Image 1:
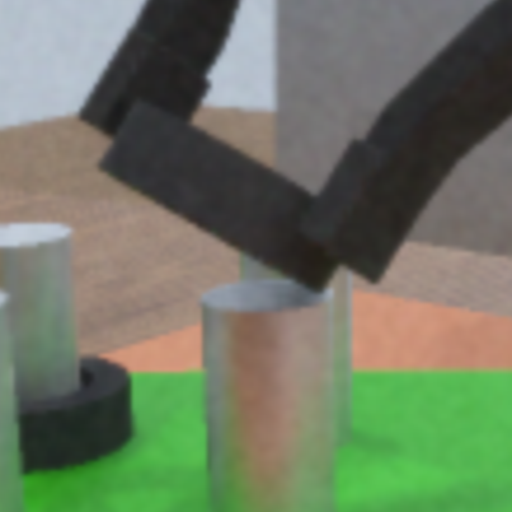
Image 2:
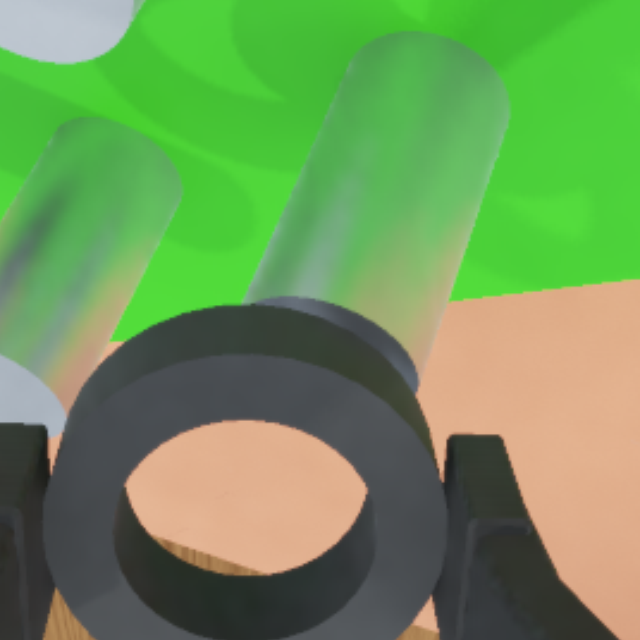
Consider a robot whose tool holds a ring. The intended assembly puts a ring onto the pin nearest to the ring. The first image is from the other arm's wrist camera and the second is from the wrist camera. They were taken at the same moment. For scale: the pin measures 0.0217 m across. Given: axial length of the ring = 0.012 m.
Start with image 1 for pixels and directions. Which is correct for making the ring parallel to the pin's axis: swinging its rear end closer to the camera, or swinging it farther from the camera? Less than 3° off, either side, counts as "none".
Closer
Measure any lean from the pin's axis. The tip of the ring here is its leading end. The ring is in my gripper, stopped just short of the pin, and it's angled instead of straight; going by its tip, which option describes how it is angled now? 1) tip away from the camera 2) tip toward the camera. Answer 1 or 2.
2
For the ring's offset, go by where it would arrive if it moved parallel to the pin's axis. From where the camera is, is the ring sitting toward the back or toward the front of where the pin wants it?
front
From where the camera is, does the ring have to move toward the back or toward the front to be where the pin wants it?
back
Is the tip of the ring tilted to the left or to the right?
The tip is tilted to the left.
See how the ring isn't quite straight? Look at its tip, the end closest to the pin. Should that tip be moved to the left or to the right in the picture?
Right
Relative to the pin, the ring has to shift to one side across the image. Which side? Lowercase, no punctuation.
right
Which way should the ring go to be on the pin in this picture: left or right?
right
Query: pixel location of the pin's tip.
[266, 295]
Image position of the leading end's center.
[209, 231]
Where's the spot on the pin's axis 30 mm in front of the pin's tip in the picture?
[263, 115]
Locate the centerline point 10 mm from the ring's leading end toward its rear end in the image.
[241, 178]
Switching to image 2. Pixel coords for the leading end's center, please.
[246, 474]
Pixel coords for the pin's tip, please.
[323, 361]
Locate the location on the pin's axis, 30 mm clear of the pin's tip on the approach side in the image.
[229, 599]
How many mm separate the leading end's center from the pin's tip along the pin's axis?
11.8 mm
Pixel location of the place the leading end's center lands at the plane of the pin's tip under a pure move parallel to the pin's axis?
[281, 390]
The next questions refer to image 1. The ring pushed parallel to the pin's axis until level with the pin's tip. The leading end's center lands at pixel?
[211, 302]
